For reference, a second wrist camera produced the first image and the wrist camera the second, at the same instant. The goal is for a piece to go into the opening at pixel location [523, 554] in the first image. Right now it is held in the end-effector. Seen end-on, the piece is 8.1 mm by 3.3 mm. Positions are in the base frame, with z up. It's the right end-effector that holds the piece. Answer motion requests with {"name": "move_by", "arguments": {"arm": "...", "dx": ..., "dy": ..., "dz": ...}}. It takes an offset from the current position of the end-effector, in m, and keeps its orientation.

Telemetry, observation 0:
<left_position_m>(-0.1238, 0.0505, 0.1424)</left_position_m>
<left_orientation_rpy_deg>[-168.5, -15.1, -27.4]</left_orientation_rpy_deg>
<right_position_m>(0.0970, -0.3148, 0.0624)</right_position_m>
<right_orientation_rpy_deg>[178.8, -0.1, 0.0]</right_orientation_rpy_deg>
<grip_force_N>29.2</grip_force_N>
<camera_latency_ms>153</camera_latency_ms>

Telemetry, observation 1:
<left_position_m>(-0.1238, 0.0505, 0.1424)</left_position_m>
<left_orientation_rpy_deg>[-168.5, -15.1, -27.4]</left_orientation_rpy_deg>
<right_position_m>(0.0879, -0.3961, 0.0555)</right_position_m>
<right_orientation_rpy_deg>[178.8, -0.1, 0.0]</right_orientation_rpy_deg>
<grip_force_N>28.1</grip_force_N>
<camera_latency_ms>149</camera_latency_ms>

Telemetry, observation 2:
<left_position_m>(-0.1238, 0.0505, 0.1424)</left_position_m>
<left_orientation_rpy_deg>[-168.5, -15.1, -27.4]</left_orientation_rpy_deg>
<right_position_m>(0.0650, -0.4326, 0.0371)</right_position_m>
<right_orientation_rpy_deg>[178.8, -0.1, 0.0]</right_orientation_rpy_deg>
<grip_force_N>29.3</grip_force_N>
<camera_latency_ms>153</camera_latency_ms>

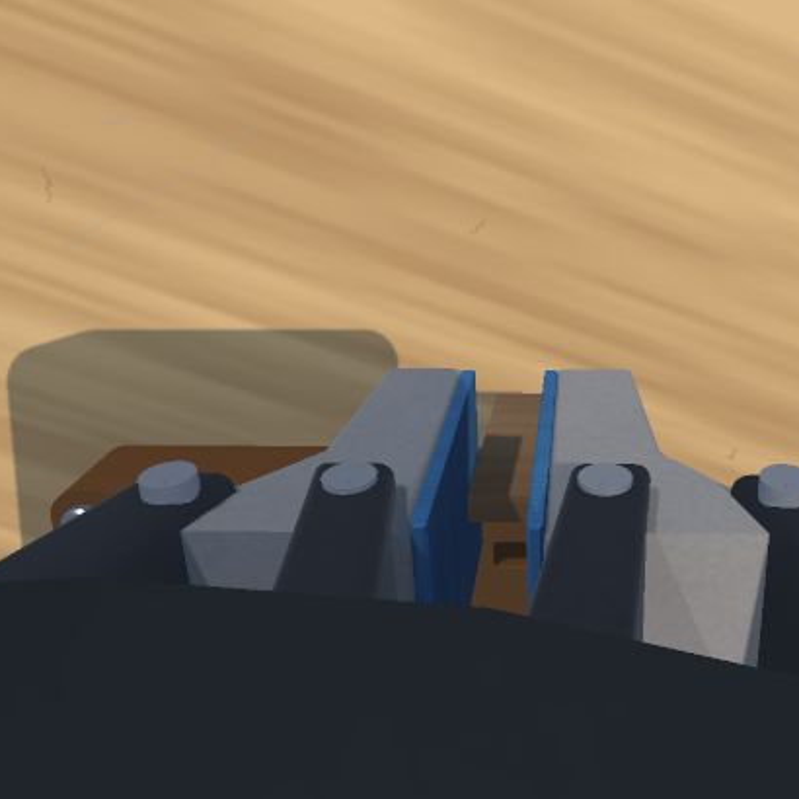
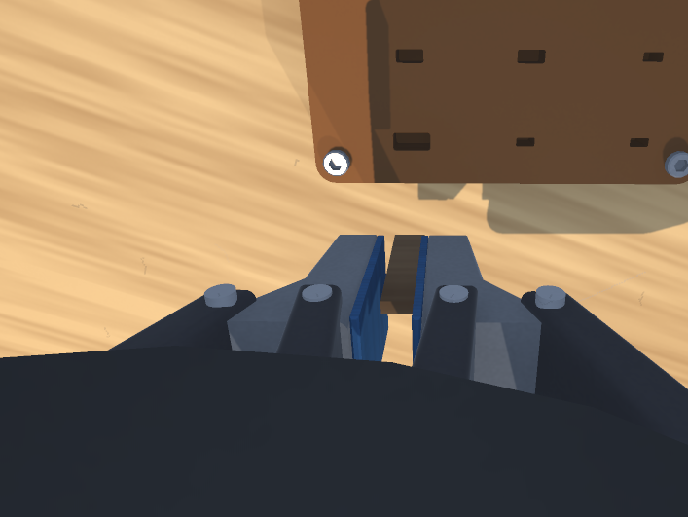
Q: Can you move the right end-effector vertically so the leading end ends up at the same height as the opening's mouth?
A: {"name": "move_by", "arguments": {"arm": "right", "dx": 0.0000, "dy": 0.0000, "dz": -0.0013}}
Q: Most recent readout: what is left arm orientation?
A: [-168.5, -15.1, -27.4]
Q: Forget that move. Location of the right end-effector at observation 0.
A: (0.0970, -0.3148, 0.0624)
